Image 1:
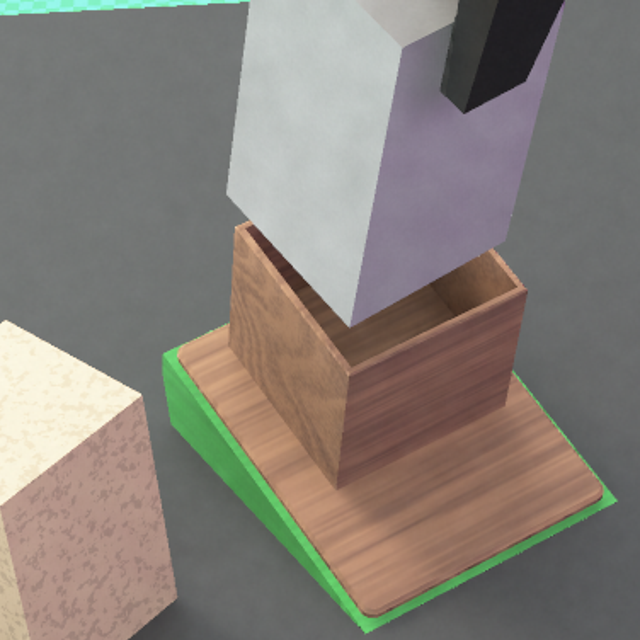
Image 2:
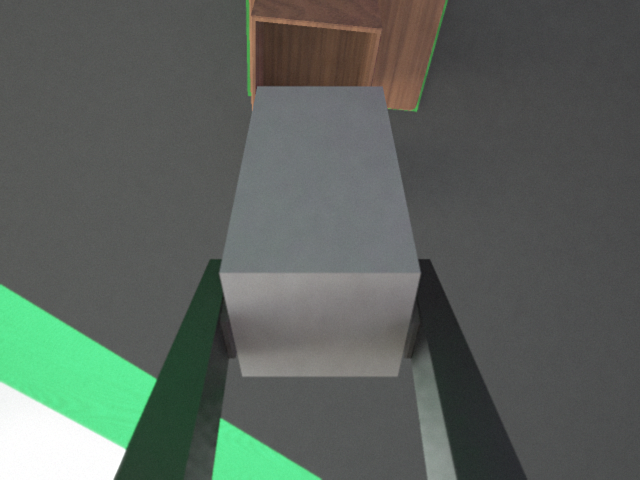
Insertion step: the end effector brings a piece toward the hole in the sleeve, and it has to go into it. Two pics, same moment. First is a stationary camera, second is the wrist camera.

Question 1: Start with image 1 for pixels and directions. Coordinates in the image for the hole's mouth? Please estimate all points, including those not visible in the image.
(381, 257)
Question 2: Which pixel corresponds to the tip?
(366, 217)
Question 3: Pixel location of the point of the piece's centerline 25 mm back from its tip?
(381, 132)
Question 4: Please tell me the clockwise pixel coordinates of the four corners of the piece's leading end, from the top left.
(226, 194), (381, 113), (505, 240), (349, 328)
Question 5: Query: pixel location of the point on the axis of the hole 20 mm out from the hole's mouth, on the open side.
(388, 195)
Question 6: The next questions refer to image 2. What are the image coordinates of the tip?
(319, 140)
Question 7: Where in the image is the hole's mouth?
(311, 83)
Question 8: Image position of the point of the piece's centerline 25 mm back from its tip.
(319, 186)
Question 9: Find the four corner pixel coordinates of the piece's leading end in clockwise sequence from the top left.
(257, 86), (382, 86), (372, 186), (267, 186)
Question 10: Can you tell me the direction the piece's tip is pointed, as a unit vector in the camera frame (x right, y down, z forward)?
[0.00, -0.70, 0.72]
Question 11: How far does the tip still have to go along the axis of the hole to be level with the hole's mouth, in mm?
22.5 mm
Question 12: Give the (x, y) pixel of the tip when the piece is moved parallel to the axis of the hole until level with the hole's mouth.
(320, 104)
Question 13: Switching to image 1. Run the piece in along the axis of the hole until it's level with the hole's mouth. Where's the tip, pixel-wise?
(358, 287)
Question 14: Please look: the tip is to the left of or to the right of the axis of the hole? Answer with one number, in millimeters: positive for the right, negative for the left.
-3.9
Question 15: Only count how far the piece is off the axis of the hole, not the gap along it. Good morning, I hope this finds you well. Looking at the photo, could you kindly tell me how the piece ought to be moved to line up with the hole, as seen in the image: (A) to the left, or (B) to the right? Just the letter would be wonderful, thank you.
B
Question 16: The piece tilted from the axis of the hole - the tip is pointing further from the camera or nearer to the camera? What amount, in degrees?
nearer, 1°
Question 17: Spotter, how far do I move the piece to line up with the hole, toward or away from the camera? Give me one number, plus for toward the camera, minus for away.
-8.3 mm
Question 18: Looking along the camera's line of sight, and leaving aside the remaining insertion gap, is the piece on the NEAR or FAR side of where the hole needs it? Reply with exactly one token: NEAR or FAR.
NEAR
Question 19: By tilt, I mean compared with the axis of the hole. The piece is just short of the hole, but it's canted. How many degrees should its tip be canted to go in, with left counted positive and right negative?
-3°
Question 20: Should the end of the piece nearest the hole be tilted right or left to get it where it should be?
right
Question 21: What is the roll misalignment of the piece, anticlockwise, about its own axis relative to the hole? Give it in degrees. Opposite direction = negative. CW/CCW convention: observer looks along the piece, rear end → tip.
5
